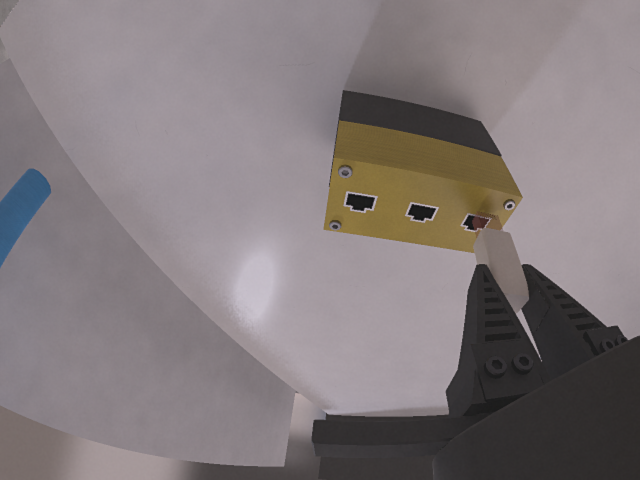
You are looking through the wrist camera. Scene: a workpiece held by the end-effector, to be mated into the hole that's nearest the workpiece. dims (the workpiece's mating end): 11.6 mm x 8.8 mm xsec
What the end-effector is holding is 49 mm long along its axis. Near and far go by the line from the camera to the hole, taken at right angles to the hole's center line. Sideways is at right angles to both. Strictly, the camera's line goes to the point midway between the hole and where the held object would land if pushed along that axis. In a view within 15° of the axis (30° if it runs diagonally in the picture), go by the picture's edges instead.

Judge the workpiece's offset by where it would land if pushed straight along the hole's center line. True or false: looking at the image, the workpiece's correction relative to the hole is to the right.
False
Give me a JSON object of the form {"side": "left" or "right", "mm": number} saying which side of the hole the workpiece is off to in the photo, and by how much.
{"side": "right", "mm": 5}
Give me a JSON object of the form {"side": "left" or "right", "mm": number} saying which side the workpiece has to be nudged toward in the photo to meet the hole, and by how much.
{"side": "left", "mm": 5}
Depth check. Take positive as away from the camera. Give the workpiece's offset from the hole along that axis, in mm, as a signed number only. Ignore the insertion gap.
-3
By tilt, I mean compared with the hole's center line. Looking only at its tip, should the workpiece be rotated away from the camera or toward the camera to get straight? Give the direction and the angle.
Toward the camera, 8°
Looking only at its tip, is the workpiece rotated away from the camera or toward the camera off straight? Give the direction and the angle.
Away from the camera, 8°
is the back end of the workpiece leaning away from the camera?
no
